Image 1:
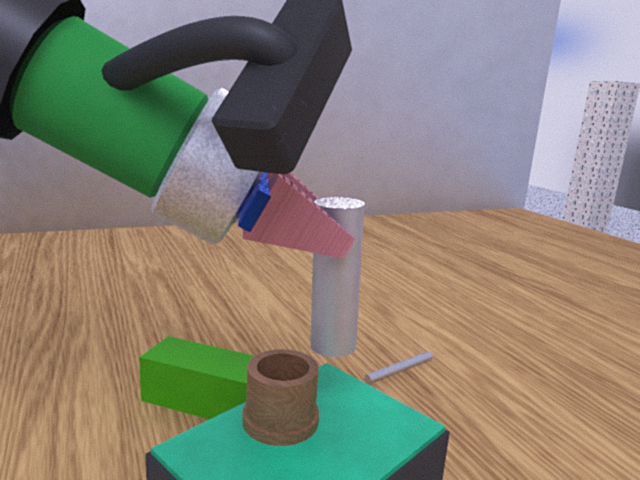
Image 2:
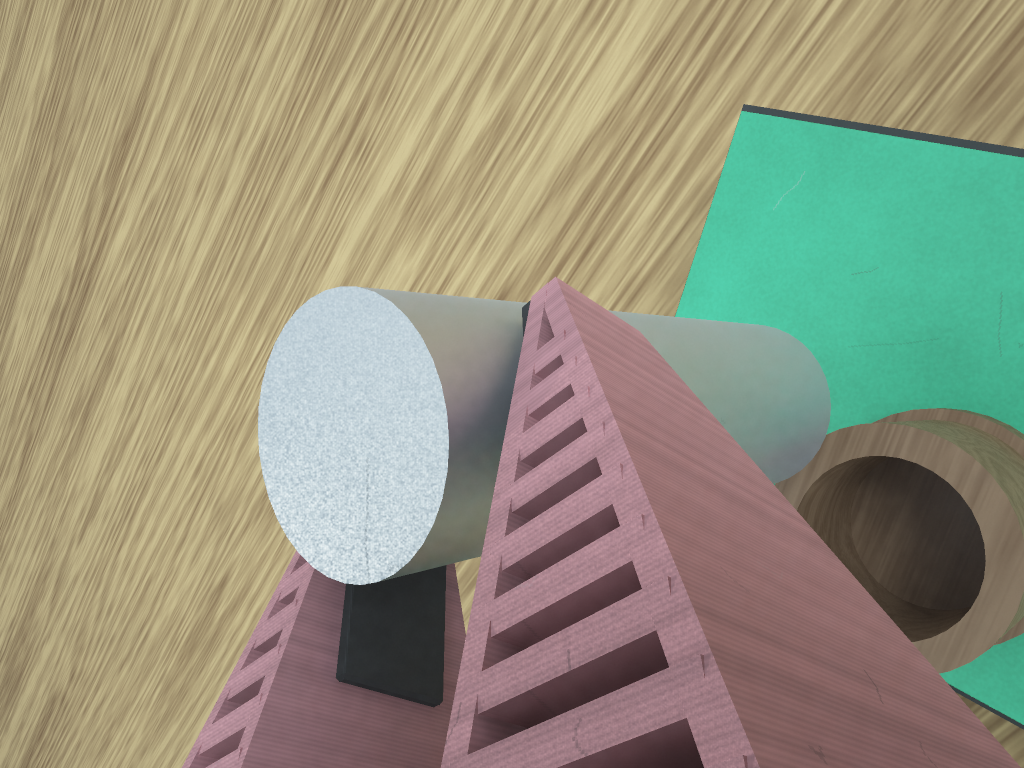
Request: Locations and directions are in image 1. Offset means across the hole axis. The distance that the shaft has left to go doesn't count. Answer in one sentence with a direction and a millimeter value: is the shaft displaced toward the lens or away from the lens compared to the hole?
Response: It is displaced 7 mm away from the lens.

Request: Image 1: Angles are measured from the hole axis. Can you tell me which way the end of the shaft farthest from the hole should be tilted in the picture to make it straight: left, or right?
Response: Right

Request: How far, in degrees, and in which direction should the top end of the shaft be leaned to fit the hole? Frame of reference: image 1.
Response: 2° to the right

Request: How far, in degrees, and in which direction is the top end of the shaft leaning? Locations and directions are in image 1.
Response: 2° to the left

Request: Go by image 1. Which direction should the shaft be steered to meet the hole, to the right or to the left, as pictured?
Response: It should be steered to the left.
